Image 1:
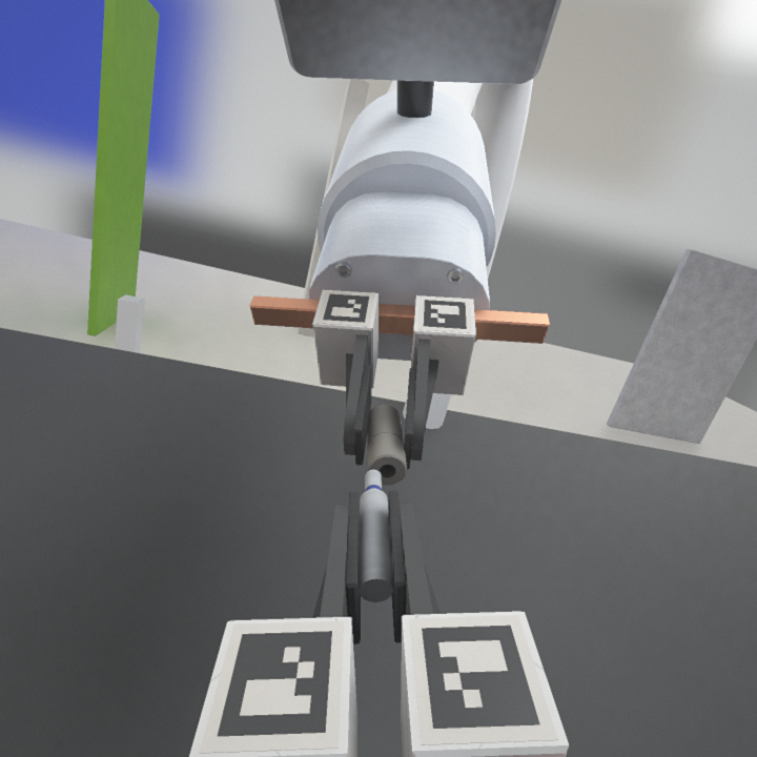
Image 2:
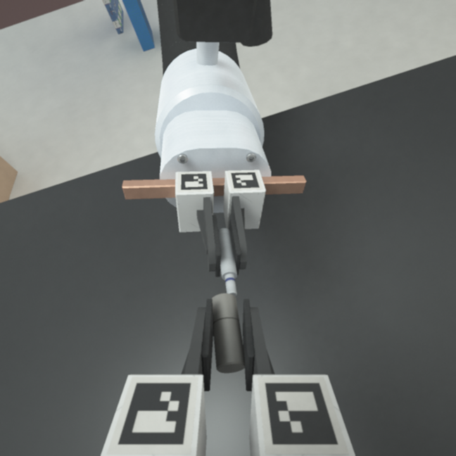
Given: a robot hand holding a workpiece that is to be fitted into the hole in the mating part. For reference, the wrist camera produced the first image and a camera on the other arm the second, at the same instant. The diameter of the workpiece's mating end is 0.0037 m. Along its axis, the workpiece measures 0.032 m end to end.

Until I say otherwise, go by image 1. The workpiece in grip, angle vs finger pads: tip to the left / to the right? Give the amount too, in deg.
0°
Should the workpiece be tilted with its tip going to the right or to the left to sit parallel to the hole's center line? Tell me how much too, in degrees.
0°
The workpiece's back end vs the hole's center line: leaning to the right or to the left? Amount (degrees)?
0°
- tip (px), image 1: [373, 475]
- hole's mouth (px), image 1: [387, 471]
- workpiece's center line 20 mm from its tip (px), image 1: [374, 540]
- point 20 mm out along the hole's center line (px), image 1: [392, 534]
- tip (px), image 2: [232, 295]
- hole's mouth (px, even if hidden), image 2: [223, 299]
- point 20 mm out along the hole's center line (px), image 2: [218, 256]
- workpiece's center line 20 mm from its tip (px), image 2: [226, 253]
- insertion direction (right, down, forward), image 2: [0.12, 0.72, -0.68]
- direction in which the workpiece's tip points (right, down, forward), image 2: [0.11, 0.72, -0.68]
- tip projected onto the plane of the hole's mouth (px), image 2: [232, 298]
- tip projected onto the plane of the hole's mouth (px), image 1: [373, 471]
